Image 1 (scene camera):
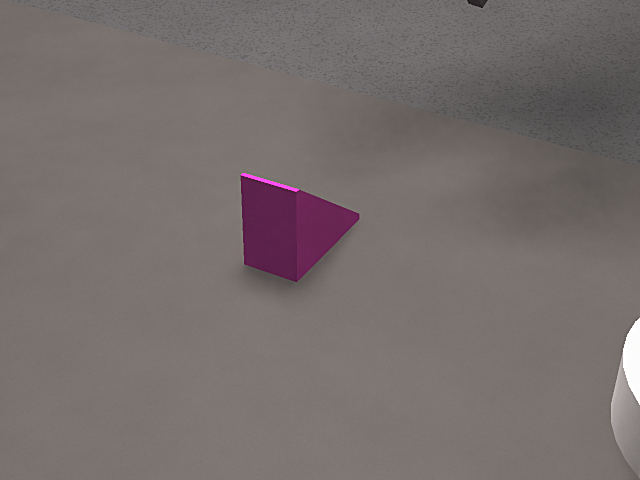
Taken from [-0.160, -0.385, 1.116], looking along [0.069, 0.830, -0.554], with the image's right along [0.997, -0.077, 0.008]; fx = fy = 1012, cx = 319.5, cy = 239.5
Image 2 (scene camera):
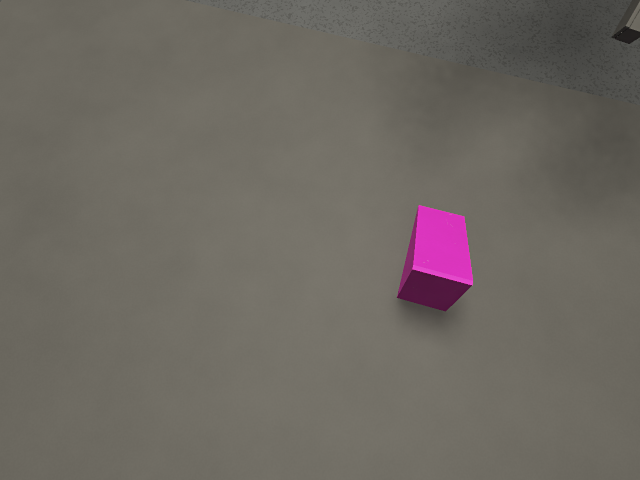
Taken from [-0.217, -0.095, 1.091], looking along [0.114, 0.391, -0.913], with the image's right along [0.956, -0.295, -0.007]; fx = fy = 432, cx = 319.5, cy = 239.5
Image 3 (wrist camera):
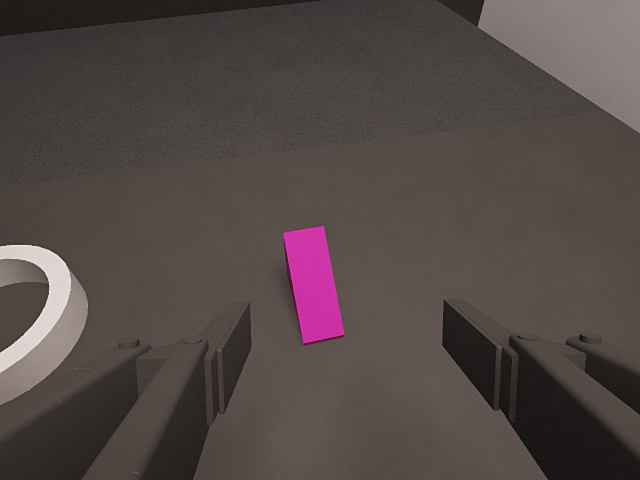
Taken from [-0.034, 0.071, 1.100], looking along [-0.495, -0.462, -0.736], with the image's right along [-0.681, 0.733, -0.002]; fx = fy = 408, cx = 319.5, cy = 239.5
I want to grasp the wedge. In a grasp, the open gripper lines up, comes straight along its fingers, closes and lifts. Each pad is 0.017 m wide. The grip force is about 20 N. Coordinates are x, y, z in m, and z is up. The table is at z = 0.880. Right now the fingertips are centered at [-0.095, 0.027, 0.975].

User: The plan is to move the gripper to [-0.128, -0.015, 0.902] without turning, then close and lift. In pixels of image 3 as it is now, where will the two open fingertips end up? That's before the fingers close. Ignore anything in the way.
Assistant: [264, 309] and [381, 308]

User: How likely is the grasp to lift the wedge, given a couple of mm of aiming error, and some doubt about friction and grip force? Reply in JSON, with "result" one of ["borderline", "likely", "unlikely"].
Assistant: {"result": "unlikely"}
